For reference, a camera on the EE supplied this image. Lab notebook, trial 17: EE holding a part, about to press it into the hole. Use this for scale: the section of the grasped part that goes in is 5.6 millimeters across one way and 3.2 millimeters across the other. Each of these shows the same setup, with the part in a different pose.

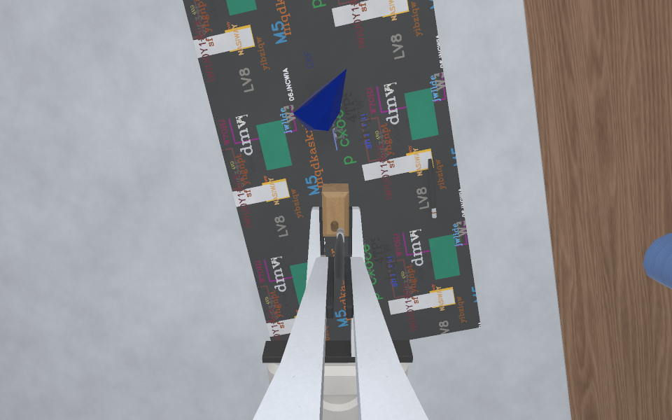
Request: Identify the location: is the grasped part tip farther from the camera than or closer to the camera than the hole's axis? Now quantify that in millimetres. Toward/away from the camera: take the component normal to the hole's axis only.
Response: closer, 4 mm

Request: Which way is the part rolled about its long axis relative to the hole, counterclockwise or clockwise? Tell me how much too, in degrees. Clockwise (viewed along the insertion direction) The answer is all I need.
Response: counterclockwise, 7 degrees
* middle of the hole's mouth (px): (334, 226)

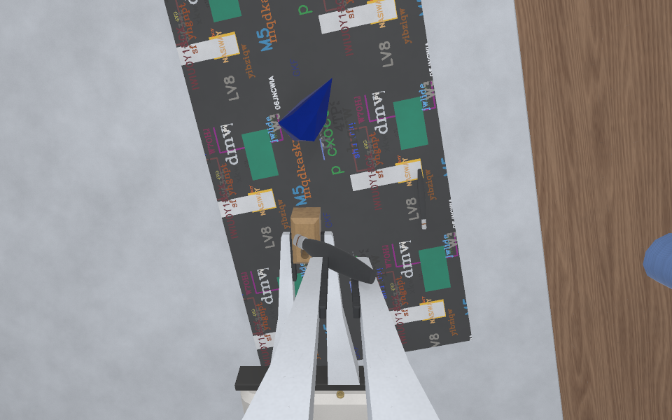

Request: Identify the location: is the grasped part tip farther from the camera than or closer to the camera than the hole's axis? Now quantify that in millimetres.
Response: closer, 11 mm

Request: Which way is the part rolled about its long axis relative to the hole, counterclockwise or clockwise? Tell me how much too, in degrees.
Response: clockwise, 23 degrees
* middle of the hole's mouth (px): (304, 253)

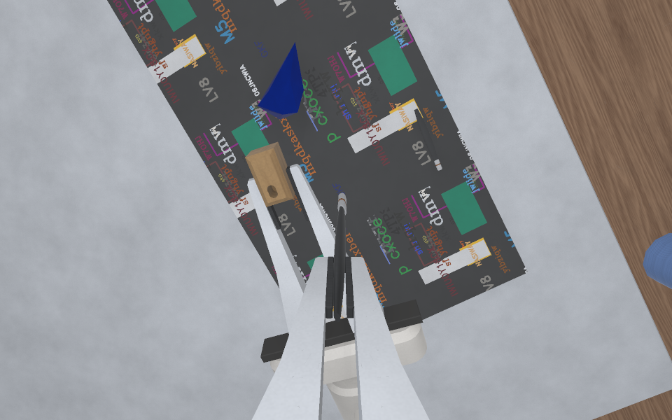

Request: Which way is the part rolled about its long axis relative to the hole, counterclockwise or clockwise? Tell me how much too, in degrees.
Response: clockwise, 4 degrees
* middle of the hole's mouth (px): (272, 191)

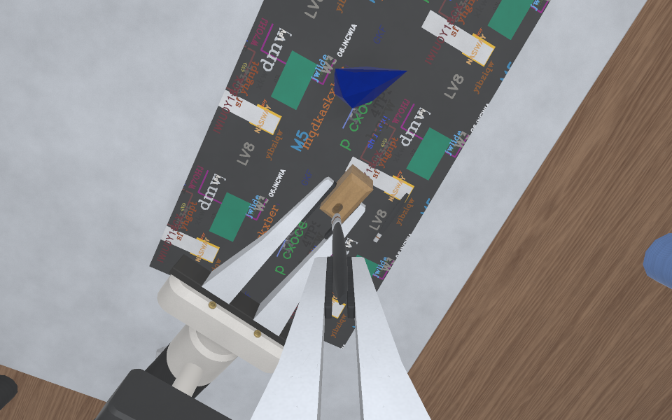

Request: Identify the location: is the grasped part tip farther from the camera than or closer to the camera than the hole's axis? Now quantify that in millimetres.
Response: 0 mm

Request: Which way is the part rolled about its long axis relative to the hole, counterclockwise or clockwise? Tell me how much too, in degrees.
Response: counterclockwise, 11 degrees
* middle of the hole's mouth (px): (337, 208)
